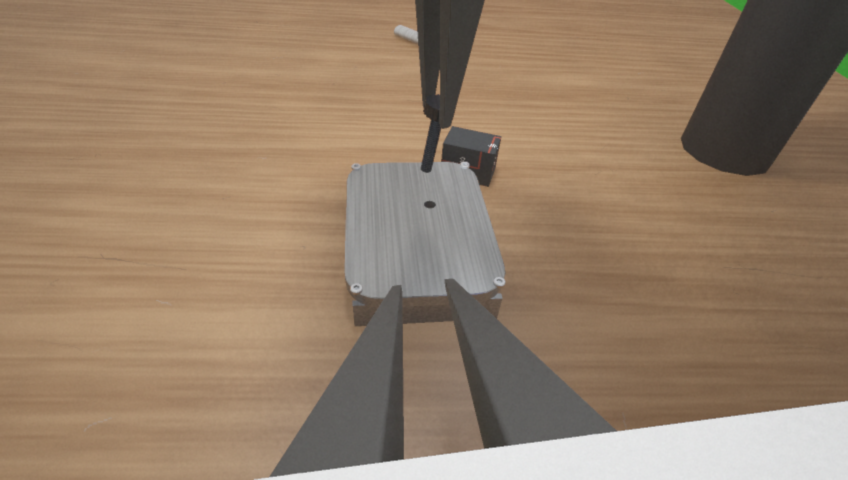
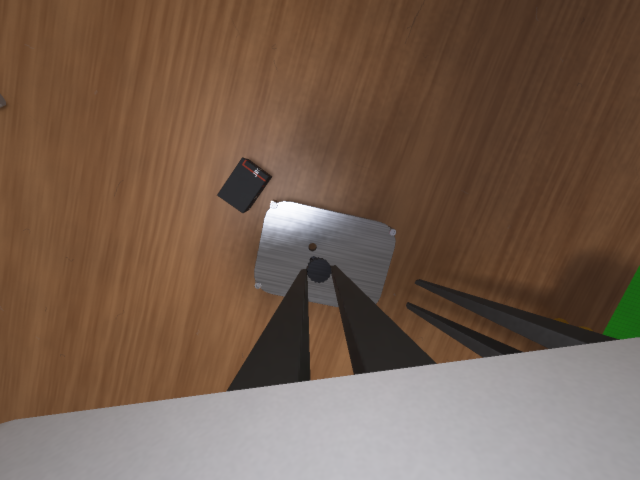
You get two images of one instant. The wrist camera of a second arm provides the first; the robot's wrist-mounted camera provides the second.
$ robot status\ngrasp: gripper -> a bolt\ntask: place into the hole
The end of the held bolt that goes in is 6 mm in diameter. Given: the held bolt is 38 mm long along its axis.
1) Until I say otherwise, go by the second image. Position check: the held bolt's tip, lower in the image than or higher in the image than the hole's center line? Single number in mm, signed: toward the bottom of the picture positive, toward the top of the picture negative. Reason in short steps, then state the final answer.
Tip at [313, 260], hole at [312, 247]
Gap along the axis ≈ 23.9 mm
Pushed straight in, it lands at [312, 251]
Its miss has a component of 4.7 px toward the bottom of the picture
Scale that way ≈ 1.24 px/mm
Offset = 4.7 / 1.24 = 3.8 mm
Answer: 3.8
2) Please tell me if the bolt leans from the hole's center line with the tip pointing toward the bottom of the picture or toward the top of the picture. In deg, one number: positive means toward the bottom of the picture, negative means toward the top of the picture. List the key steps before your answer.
Tip at [313, 260]
30 mm back along its center line: [317, 268]
If it were straight, that would be at [314, 273]
The difference has a component of 5.1 px toward the top of the picture
At about 1.58 px/mm, that's 5.1 / 1.58 = 3.2 mm
Its rear end leans asin(3.2 / 30) = 6° that way, so its tip points toward the bottom of the picture
Answer: 6
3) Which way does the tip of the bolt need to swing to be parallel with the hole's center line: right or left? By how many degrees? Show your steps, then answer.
Tip at [313, 260]
30 mm back along its center line: [317, 268]
If it were straight, that would be at [314, 273]
The difference has a component of 3.4 px right
At about 1.65 px/mm, that's 3.4 / 1.65 = 2.1 mm
Its rear end leans asin(2.1 / 30) = 4° that way, so its tip points left
Answer: Right, 4°
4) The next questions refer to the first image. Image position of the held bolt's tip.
[425, 169]
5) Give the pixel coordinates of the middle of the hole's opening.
[429, 204]
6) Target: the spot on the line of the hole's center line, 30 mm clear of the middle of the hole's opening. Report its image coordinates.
[433, 158]
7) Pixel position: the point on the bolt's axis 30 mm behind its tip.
[437, 117]
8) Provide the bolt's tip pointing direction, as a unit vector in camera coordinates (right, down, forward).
[-0.18, 0.69, 0.70]
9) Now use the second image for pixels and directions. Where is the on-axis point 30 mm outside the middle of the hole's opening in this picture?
[313, 257]
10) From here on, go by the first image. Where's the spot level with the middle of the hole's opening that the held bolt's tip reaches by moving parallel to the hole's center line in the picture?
[423, 206]
